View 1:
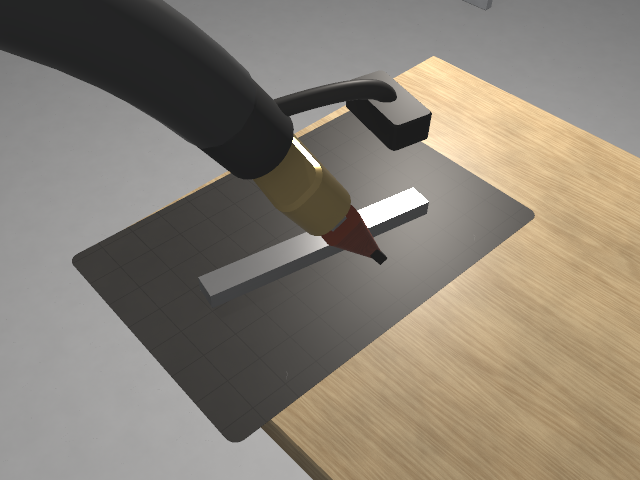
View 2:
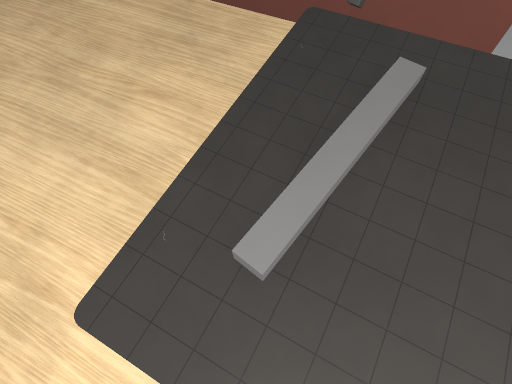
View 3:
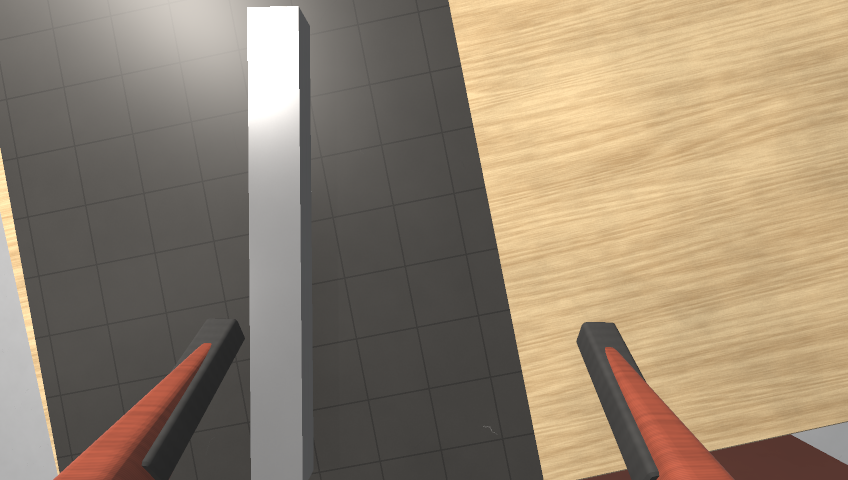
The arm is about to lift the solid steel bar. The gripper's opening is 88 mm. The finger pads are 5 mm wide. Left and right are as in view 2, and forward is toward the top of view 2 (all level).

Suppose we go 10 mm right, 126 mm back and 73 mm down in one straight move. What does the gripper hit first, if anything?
Nothing
